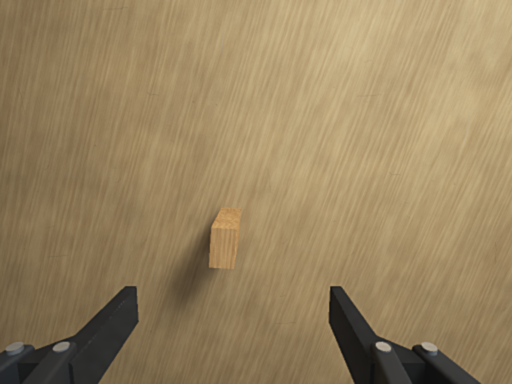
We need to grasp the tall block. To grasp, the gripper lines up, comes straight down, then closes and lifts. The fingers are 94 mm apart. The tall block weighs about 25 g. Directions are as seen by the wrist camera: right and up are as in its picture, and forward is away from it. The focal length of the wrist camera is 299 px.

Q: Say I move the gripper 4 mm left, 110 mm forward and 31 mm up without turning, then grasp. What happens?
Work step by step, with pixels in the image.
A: Open fingertips: (184, 220) and (293, 220)
Their height above the table: 36 mm
Way in: clear.
The fingers overlap it by 36 mm from their tips.
Width at the pads: 24 mm
Once gripped, the pads press on it head-on.
Weight: about 25 g
Center of mass: (227, 234), 11 mm horizontally from the middle of where it's gripped
The pads can hold that.
Answer: It's held firmly, and lifts cleanly.

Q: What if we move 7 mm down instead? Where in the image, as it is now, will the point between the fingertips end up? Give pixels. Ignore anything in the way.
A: (233, 318)

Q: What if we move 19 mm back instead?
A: (230, 321)

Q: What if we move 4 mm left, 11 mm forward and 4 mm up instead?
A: (226, 287)

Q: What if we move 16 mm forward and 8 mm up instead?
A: (235, 277)

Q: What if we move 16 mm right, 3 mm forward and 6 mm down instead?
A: (265, 313)

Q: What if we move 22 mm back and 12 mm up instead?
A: (230, 295)

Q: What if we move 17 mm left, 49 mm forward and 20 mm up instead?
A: (213, 245)

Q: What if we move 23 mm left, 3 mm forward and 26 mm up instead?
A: (188, 249)
